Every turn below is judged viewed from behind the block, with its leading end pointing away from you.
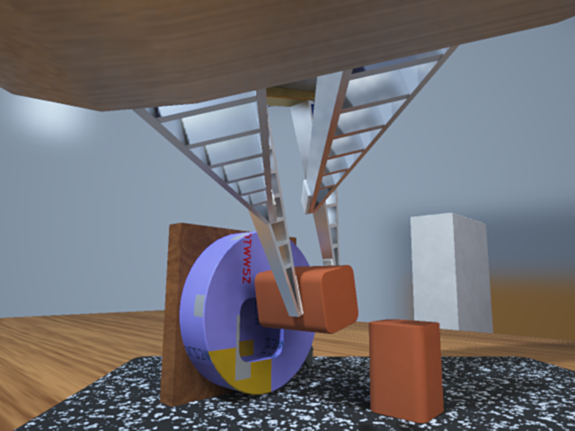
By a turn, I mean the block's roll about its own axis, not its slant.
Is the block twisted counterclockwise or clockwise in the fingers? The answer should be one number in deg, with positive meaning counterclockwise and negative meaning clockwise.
-6.3
